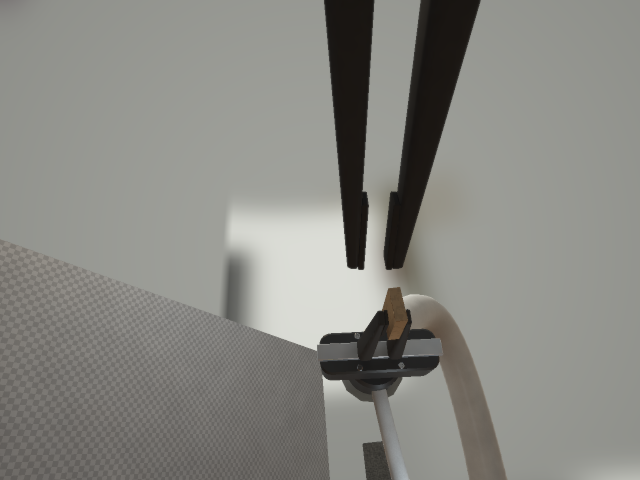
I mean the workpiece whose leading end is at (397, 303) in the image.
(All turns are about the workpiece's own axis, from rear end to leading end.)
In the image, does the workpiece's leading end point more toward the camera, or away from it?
toward
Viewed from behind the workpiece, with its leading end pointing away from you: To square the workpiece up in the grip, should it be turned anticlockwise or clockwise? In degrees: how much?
anticlockwise, 4°
